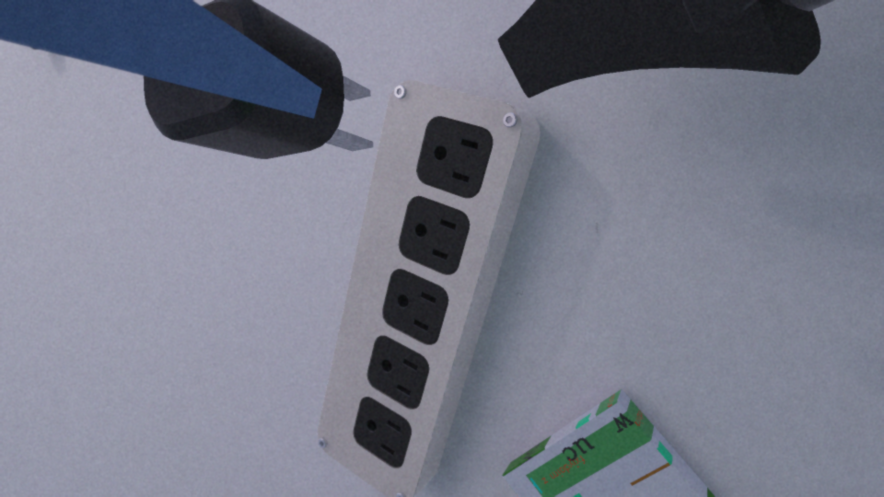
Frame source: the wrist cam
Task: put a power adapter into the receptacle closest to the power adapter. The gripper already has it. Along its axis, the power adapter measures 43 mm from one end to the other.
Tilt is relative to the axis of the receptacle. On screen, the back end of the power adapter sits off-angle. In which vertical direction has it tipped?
Up
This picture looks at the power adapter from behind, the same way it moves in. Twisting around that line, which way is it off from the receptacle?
Counterclockwise.
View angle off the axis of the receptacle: 27 degrees
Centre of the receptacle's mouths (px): [452, 157]
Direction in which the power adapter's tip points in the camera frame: [0.44, 0.00, 0.90]
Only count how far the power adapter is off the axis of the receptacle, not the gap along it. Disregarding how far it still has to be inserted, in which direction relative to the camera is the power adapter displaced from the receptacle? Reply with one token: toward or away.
toward
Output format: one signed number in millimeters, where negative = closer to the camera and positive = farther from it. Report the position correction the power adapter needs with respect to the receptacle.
2
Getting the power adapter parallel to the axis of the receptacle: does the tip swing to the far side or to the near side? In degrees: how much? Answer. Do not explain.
Near side, 1 degree
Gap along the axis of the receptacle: 65 mm
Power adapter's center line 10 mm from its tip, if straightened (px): [317, 120]
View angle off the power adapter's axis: 40 degrees
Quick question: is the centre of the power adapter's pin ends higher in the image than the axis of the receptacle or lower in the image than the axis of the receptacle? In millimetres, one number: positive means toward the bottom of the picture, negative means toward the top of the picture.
-5
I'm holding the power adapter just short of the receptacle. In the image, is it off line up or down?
up
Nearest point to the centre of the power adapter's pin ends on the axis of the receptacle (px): [337, 145]
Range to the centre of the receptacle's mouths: 18.0 cm
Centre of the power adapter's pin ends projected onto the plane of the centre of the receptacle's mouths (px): [460, 143]
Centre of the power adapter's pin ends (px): [345, 125]
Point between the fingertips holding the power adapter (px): [246, 82]
